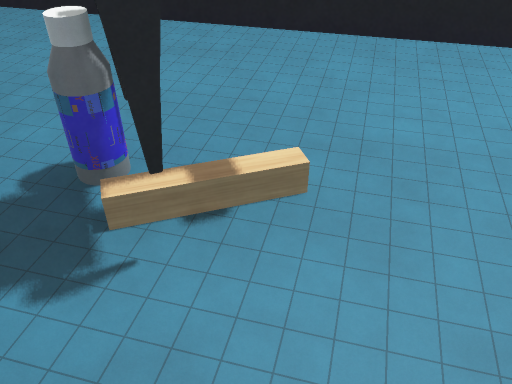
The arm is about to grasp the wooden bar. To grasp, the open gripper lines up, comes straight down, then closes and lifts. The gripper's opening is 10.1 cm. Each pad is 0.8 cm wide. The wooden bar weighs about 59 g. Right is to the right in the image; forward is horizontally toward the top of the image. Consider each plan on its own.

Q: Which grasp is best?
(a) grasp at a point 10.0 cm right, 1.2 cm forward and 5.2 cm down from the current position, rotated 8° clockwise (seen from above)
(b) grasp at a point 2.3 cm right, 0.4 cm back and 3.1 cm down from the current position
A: (a)

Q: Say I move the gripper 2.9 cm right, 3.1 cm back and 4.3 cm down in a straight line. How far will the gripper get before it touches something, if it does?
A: All the way
